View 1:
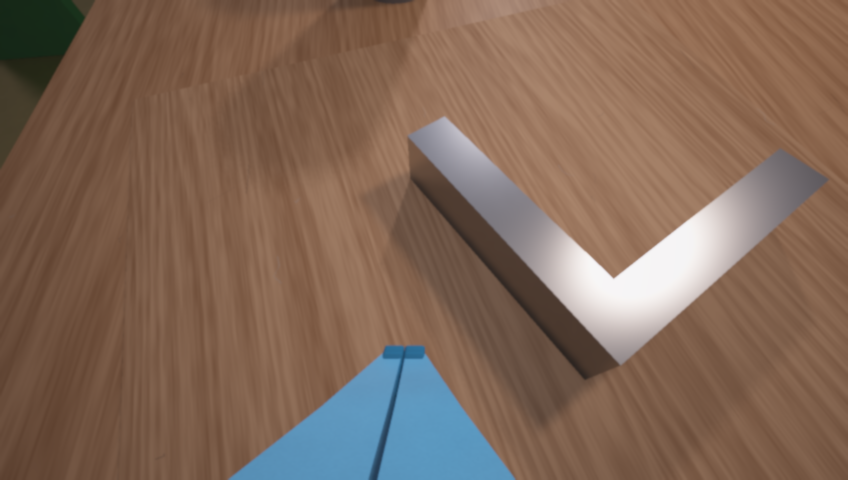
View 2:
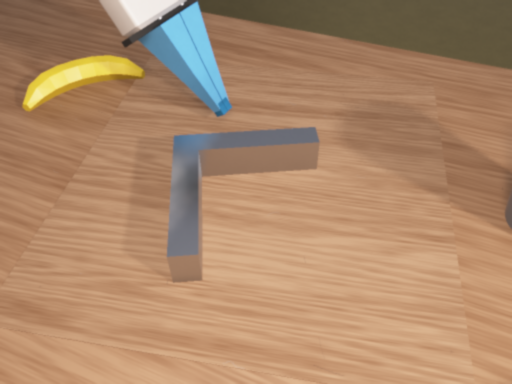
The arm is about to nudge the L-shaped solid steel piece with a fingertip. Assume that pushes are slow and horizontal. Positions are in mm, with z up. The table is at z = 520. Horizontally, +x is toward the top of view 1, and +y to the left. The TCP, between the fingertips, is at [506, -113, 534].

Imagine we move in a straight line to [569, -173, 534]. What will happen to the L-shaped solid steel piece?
It slides, and turns clockwise by about 15° (seen from above).
